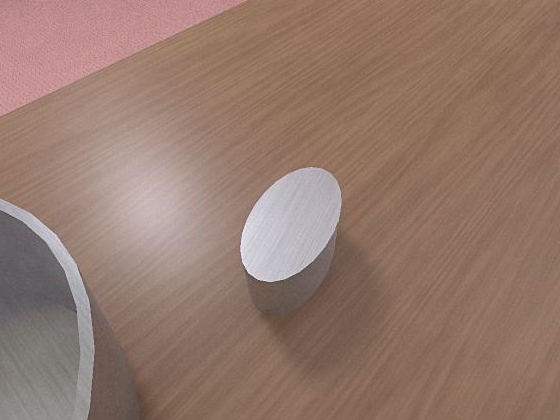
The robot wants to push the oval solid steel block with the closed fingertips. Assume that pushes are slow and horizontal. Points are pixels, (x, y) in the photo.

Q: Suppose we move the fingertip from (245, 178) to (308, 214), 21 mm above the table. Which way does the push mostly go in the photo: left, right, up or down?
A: right

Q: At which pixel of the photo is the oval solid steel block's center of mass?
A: (293, 239)

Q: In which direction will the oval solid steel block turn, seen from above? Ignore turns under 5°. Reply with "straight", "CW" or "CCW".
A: CW
